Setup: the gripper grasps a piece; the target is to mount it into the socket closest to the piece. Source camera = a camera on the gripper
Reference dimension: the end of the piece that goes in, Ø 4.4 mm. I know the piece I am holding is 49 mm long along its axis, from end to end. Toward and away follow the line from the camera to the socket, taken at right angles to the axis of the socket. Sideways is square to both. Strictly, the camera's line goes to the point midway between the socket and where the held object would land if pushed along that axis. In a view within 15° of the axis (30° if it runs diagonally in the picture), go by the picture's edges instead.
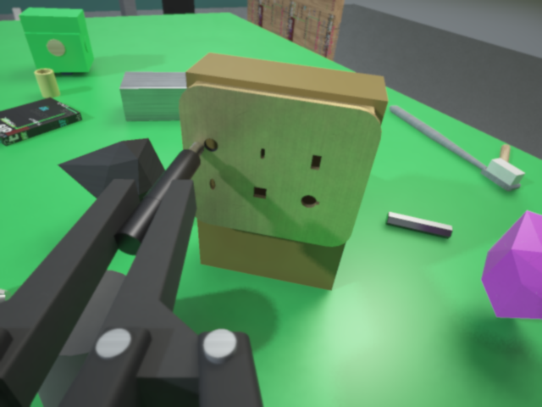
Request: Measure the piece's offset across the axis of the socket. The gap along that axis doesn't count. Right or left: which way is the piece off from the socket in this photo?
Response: It's off to the left.
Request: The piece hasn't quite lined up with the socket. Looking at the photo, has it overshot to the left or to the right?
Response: It has overshot to the left.
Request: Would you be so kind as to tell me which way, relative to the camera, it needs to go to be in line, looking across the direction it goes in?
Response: Toward the camera
